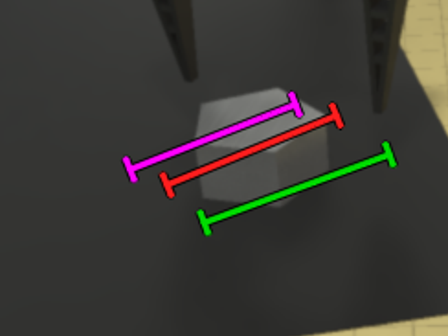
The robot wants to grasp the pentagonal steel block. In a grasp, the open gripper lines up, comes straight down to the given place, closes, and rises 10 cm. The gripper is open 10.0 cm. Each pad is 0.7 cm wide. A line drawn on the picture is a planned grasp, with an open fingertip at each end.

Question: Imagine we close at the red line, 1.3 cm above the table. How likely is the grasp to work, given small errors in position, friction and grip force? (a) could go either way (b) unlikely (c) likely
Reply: c
